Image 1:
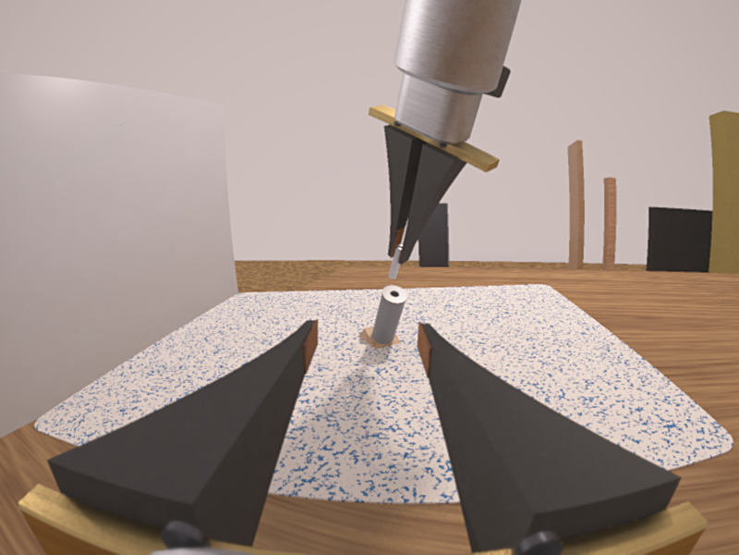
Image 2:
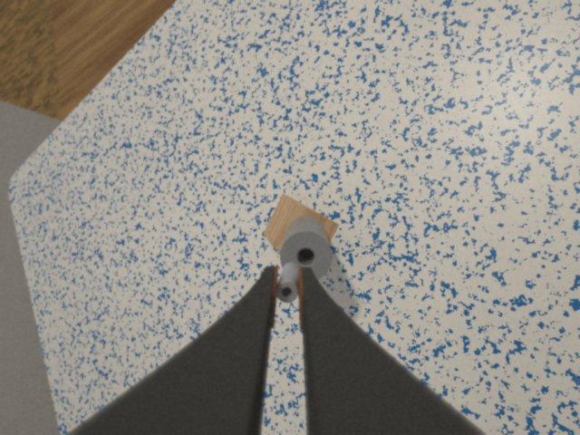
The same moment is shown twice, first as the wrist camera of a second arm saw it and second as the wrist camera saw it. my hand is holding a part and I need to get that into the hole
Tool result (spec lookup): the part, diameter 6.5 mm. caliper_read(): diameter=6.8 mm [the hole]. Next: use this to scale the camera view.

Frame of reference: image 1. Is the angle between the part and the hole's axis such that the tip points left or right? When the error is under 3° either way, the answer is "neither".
neither

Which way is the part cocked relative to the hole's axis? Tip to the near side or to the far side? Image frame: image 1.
near side

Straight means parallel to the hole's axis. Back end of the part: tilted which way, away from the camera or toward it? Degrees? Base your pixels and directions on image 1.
Away from the camera, 2°

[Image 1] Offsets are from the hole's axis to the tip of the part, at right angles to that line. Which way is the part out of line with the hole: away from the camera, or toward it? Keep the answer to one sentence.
It is out of line away from the camera.

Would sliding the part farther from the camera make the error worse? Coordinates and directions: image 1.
Yes
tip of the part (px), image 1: (392, 276)
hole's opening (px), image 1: (394, 293)
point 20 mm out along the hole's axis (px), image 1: (399, 275)
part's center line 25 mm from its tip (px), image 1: (399, 250)
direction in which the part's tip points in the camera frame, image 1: [-0.18, 0.78, 0.60]
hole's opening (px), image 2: (305, 257)
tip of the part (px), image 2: (291, 271)
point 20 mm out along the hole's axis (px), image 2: (306, 269)
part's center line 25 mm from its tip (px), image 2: (287, 289)
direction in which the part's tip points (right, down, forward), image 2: [0.04, -0.08, 1.00]
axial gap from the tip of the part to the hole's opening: 16 mm
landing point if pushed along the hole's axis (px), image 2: (292, 261)
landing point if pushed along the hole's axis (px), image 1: (388, 291)
